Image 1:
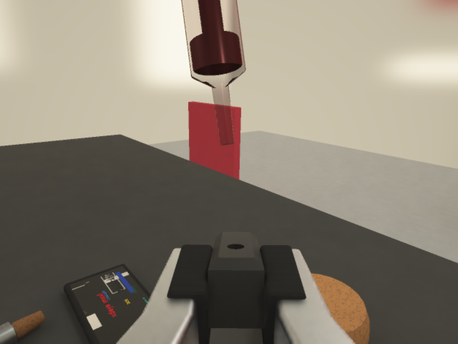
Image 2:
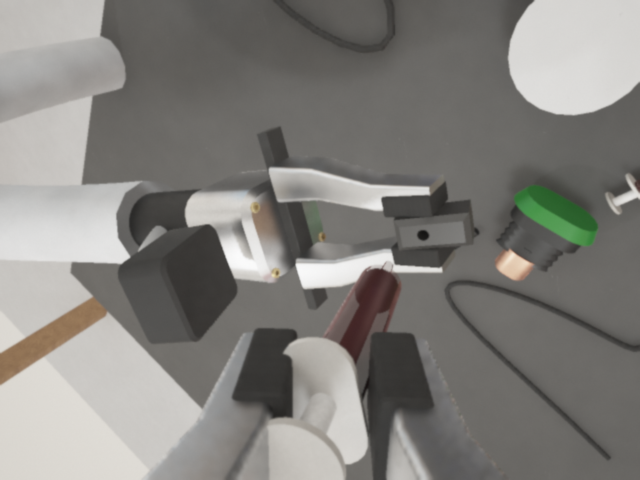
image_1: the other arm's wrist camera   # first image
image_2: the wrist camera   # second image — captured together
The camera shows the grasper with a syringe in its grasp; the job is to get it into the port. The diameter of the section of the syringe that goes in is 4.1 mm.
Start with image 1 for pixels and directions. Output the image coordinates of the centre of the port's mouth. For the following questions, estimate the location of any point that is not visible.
(235, 246)

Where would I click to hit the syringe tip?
(227, 144)

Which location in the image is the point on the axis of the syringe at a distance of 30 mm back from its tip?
(211, 17)

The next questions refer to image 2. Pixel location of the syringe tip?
(388, 265)

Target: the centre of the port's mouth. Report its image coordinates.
(423, 235)

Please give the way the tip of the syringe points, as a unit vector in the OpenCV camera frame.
[0.30, -0.30, 0.91]

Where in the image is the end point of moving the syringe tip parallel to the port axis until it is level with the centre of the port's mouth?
(402, 232)

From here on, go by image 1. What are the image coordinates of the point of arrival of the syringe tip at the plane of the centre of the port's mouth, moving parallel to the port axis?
(227, 255)

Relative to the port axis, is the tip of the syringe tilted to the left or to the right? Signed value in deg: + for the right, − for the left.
7

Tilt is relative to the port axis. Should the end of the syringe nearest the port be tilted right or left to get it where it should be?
left

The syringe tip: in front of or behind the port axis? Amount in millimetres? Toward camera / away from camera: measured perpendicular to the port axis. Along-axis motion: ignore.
in front, 7 mm

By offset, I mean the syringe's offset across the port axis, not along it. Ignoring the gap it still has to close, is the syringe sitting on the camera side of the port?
Yes

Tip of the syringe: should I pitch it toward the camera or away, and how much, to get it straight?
Away, 4°
